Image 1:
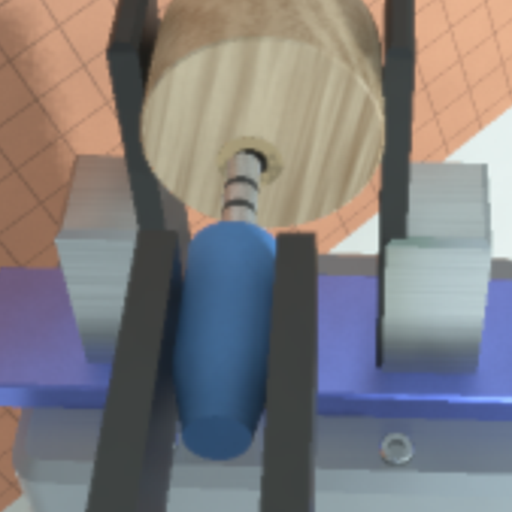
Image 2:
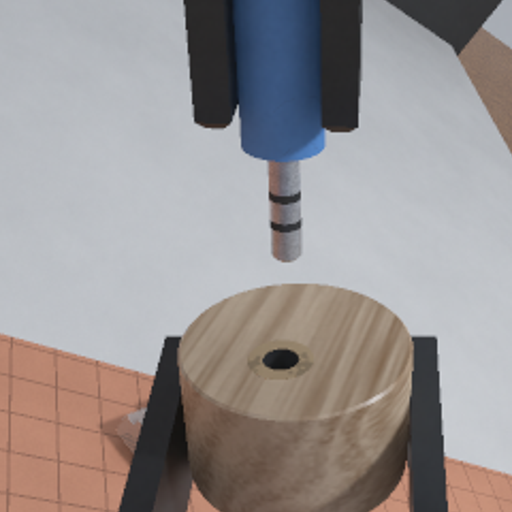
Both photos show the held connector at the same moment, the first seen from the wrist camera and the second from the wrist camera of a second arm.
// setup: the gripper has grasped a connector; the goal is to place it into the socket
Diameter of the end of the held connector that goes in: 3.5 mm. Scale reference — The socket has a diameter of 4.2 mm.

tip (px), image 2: (286, 257)
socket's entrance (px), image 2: (280, 359)
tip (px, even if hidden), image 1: (243, 163)
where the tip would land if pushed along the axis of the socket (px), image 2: (288, 323)
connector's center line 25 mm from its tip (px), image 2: (280, 43)
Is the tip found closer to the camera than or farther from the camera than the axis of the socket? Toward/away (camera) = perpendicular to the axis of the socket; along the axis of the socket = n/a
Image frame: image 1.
closer
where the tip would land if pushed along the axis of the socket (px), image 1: (249, 110)
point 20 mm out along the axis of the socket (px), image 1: (238, 286)
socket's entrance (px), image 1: (250, 162)
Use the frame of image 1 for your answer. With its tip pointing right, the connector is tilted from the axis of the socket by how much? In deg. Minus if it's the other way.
0
